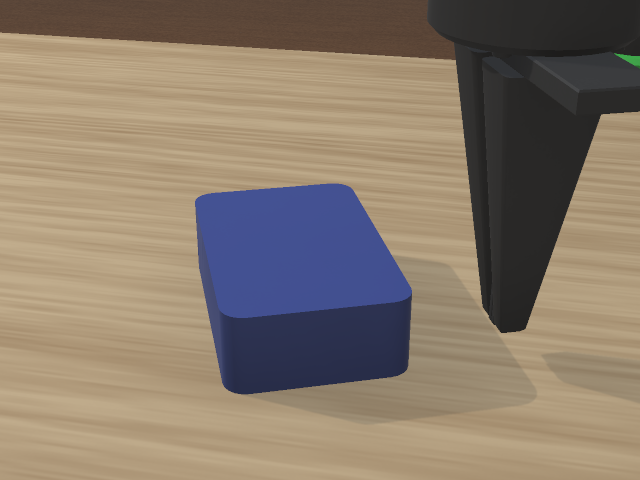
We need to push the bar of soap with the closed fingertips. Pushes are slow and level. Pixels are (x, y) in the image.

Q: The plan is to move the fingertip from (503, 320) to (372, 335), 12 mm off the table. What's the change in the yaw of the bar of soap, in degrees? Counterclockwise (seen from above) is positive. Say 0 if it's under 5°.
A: -14
